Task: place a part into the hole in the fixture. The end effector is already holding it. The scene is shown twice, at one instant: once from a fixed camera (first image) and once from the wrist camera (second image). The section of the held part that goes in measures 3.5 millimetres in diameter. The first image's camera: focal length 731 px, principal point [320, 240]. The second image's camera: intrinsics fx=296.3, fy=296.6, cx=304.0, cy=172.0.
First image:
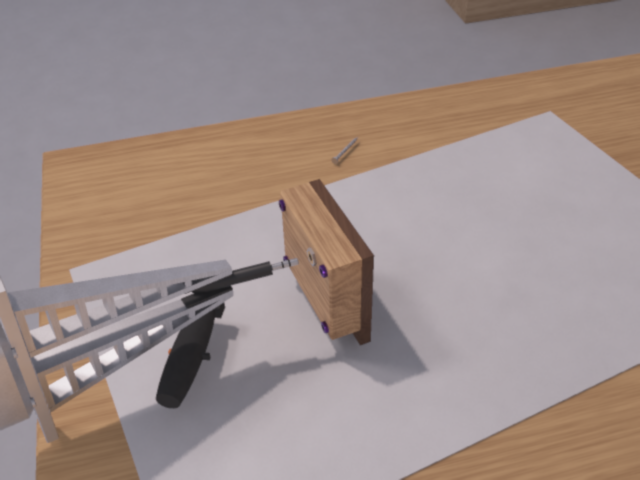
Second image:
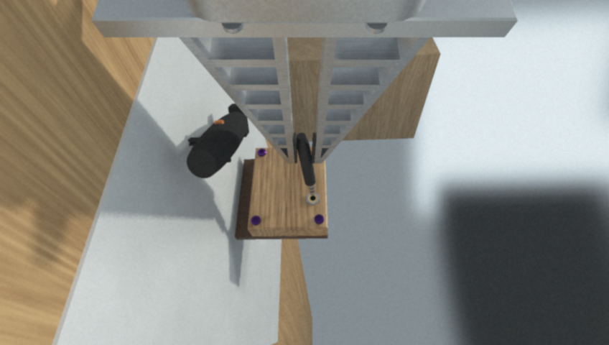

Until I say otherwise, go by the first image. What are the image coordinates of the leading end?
[298, 260]
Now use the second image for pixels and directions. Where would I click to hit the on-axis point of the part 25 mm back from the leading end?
[308, 170]
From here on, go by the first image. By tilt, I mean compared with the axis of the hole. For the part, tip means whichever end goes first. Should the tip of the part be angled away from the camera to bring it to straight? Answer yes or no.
yes
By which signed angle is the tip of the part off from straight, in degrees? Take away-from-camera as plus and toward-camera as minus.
-9°
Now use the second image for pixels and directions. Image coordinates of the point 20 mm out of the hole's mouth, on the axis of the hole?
[311, 185]
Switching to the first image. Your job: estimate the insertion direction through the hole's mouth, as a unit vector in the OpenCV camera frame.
[0.91, -0.29, 0.28]
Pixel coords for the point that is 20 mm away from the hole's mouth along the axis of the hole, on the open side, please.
[273, 269]
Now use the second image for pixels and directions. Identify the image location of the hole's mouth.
[312, 198]
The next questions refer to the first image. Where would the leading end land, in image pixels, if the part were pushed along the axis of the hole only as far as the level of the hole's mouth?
[310, 257]
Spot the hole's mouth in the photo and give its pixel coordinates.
[310, 257]
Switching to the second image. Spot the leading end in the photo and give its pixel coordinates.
[312, 193]
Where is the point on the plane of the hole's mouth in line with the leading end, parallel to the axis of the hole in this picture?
[313, 197]
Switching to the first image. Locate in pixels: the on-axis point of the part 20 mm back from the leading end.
[259, 270]
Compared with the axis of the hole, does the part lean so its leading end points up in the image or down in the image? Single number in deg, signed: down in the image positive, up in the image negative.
4
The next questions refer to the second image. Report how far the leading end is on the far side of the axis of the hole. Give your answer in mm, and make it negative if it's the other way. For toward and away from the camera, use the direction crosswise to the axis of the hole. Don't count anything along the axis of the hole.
0.1
